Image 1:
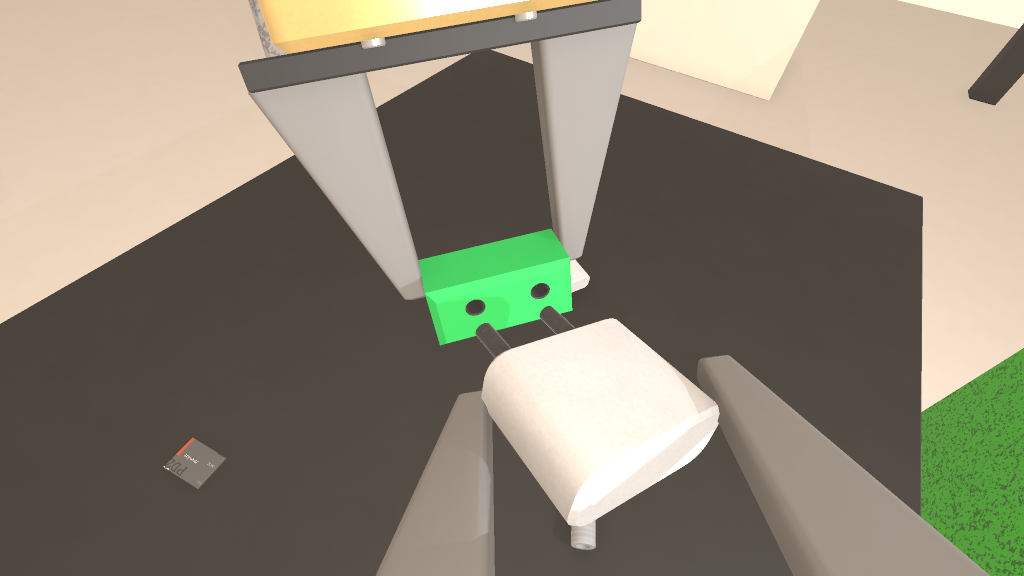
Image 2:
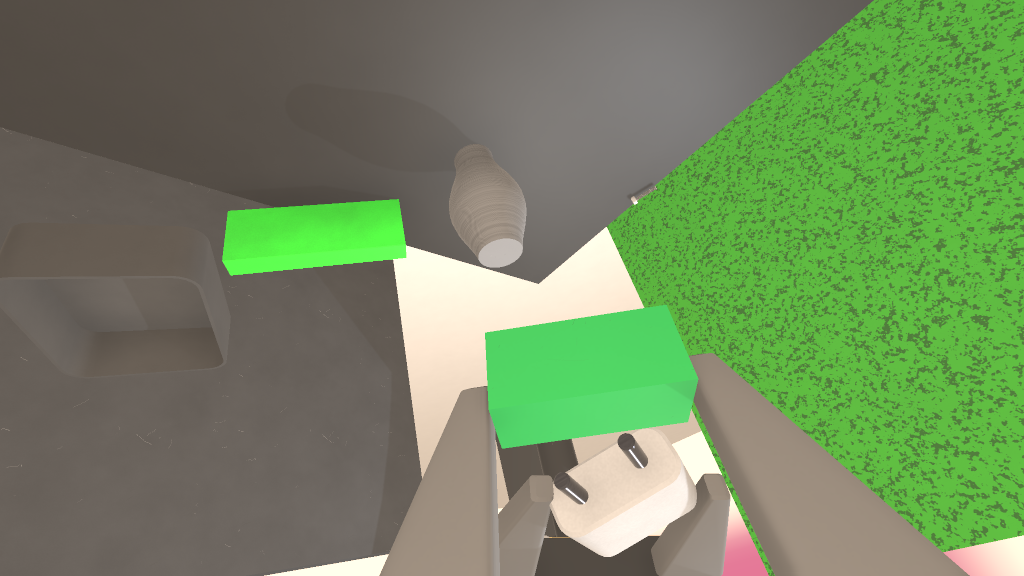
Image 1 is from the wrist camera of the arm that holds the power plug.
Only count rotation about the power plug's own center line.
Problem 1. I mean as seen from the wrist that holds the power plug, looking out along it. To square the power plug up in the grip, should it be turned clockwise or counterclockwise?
Counterclockwise

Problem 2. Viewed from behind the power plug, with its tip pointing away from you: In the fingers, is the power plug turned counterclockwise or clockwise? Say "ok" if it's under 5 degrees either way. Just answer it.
Clockwise

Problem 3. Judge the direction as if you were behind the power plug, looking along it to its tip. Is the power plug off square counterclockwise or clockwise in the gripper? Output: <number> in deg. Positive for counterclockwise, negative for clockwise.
-20

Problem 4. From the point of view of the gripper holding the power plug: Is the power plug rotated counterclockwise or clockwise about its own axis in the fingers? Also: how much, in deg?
20 degrees clockwise
